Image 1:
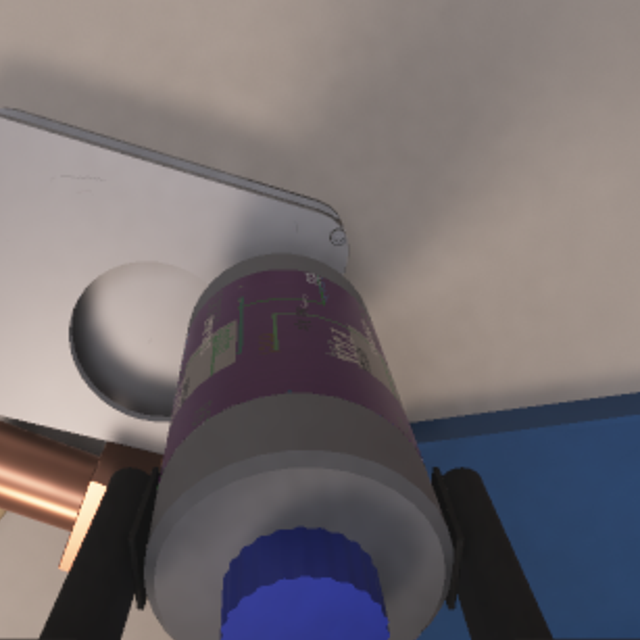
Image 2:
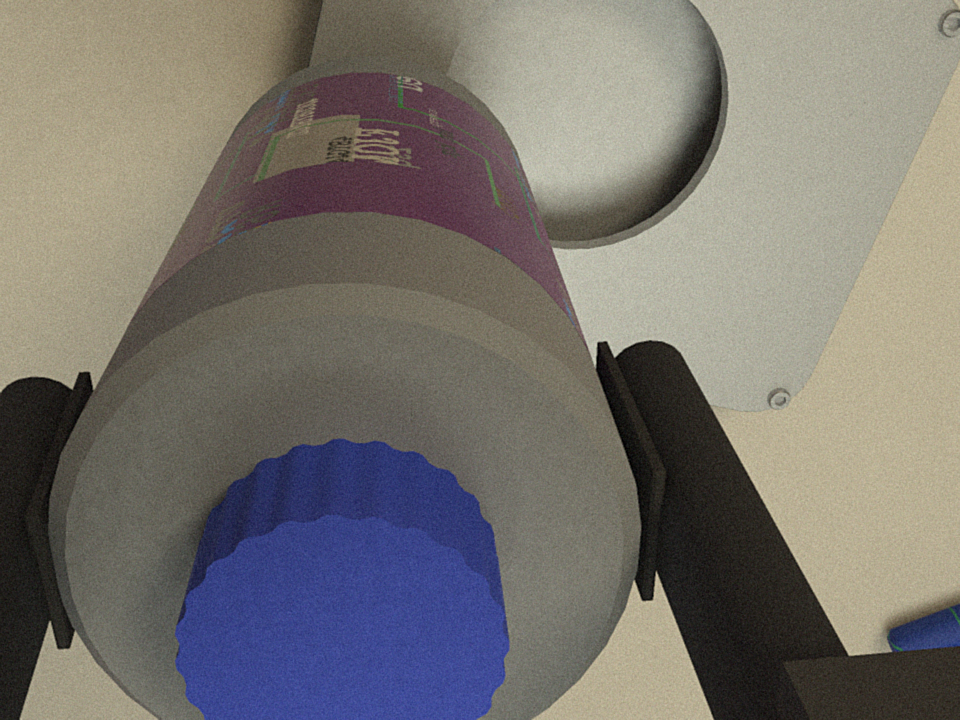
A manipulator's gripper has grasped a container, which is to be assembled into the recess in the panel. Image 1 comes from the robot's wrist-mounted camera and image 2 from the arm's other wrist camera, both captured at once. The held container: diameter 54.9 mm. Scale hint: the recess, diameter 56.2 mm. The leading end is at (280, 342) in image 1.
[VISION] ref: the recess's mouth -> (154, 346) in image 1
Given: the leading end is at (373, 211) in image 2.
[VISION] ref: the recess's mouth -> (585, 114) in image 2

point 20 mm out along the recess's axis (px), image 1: (144, 369)
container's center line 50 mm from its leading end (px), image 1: (287, 427)
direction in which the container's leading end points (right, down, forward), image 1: [-0.05, -0.54, 0.84]
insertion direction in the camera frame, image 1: [-0.01, -0.50, 0.87]
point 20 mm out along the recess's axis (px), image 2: (606, 146)
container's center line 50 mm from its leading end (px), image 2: (365, 325)
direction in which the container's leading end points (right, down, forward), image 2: [-0.06, -0.43, 0.90]
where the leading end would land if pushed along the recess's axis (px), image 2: (370, 170)
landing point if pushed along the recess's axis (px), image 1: (280, 318)
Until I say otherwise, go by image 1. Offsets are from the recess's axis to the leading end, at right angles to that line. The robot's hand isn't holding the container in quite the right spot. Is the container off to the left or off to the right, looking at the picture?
It's off to the right.
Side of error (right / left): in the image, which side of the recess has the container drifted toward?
Right
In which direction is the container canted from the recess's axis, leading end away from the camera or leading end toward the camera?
toward
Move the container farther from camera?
Yes
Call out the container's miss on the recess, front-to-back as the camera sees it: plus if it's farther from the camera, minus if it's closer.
-20.4 mm
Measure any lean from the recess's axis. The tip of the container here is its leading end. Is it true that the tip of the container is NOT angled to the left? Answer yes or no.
no
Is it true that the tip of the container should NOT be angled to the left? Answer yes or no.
yes
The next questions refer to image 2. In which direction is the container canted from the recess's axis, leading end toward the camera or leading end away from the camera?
away
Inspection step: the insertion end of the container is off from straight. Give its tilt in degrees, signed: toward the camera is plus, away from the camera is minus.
-4°
